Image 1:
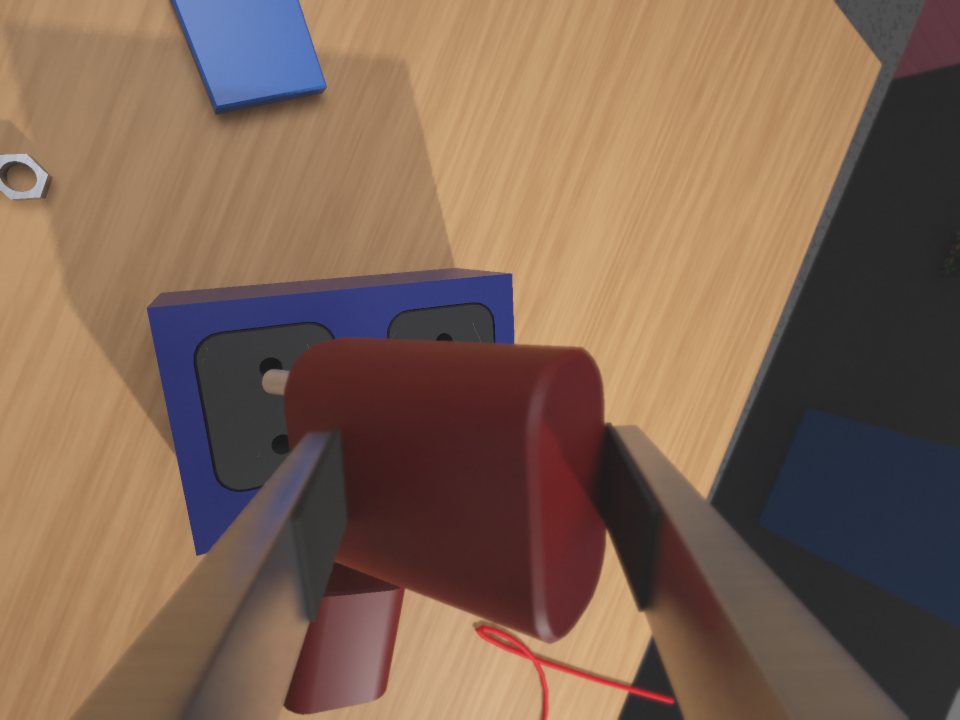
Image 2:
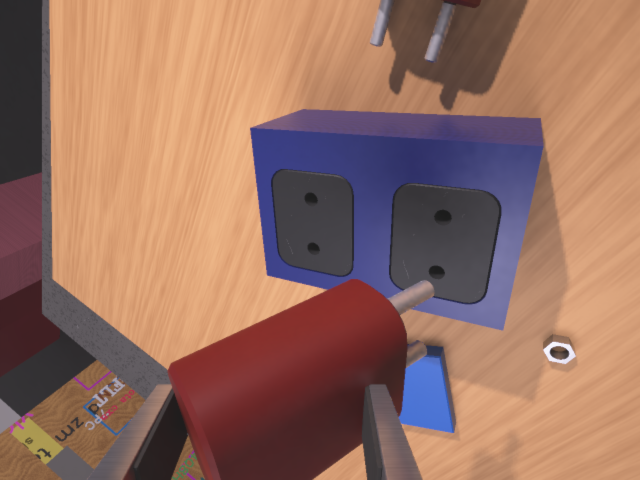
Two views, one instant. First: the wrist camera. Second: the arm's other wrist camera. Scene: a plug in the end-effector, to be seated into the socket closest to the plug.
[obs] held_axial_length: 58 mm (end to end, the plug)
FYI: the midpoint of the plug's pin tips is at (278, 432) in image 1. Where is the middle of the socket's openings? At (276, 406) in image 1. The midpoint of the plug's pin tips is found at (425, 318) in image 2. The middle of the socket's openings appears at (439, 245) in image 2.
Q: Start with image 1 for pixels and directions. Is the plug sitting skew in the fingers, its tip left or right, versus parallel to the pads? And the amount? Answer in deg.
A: left, 55 degrees
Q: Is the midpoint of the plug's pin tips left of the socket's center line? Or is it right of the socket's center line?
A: left
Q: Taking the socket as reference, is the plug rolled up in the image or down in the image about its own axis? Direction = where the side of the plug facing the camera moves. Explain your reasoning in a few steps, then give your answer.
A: Across its tip, its midline runs from (269, 369) to (286, 492)
Matched to the socket, that would run from (268, 370) to (288, 491)
So it's rolled about 2° up in the image
So: up
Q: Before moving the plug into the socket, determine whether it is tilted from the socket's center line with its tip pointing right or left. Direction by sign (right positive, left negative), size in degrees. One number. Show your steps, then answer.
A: Tip at (278, 432)
50 mm back along its center line: (520, 482)
If it were straight, that would be at (337, 589)
The difference has a component of 219.9 px right
At about 8.82 px/mm, that's 219.9 / 8.82 = 24.9 mm
Its tail end leans asin(24.9 / 50) = 30° that way, so its tip points left
So: -30
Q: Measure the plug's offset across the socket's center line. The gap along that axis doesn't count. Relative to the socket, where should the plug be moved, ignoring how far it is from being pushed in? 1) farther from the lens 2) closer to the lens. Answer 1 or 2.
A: 1
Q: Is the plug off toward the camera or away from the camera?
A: toward the camera
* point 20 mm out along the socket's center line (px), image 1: (288, 433)
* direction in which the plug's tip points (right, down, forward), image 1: [-0.83, -0.05, 0.55]
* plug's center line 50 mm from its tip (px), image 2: (239, 429)
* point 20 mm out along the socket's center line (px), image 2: (425, 278)
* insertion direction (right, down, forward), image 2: [0.43, -0.43, 0.80]
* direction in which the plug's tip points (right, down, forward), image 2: [0.82, -0.32, 0.48]
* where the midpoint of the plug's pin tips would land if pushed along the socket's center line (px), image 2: (446, 260)
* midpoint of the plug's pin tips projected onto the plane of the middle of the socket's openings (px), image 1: (262, 390)
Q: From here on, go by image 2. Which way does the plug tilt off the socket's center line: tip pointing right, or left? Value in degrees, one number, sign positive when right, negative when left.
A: +29
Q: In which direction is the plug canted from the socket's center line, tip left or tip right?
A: right
